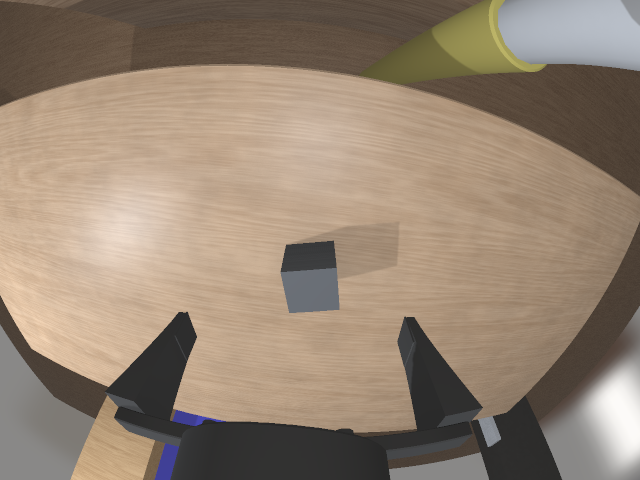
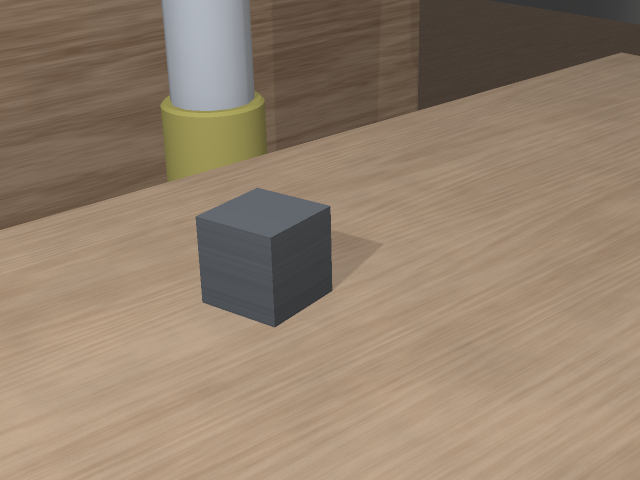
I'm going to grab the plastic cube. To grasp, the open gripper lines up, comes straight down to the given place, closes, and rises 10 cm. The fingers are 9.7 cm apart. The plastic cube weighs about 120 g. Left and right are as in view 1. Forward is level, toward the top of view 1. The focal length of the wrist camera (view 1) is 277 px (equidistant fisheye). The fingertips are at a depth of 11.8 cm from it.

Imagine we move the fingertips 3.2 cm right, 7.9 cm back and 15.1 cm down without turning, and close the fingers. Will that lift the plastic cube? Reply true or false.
false

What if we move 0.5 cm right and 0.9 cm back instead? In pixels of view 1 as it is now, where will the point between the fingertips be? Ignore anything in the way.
[306, 343]

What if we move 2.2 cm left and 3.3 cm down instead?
[257, 286]

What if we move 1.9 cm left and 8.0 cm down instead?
[274, 244]

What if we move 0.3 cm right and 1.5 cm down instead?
[300, 309]
